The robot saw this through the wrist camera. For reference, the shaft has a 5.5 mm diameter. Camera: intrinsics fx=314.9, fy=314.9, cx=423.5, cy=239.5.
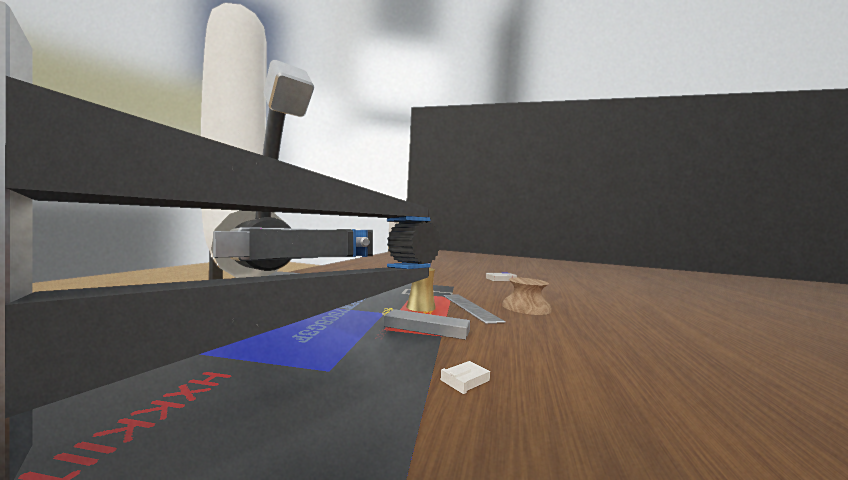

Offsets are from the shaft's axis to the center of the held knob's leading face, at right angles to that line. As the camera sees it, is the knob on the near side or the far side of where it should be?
the far side
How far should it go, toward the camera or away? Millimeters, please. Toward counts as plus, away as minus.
+7 mm
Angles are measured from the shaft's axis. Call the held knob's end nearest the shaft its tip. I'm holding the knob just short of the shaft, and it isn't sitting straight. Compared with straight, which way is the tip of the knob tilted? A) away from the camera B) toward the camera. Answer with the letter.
B
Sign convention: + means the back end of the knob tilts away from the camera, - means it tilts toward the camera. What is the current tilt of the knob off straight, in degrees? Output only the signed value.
+5
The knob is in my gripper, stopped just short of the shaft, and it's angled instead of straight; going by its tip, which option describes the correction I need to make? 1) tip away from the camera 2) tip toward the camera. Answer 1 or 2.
1
